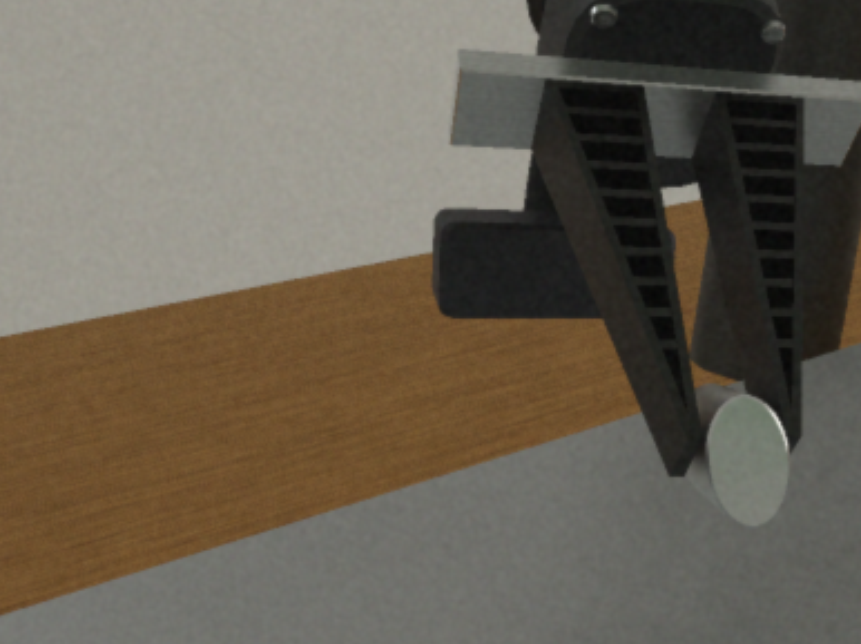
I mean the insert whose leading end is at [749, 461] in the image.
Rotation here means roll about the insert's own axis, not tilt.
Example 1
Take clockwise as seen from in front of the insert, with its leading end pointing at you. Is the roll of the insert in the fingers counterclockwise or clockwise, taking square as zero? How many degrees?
counterclockwise, 8°
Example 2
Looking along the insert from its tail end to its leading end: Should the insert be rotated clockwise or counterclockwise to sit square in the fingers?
counterclockwise
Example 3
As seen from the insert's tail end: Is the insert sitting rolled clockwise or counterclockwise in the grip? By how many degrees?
clockwise, 8°
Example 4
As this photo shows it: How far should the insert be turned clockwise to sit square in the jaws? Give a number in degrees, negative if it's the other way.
8
